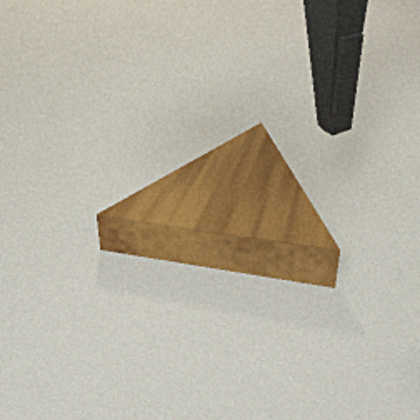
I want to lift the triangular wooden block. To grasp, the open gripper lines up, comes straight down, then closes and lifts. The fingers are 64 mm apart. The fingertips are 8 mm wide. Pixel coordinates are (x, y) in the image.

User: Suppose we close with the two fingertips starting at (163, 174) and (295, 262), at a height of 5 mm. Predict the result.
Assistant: A finger hits the triangular wooden block on the way in.
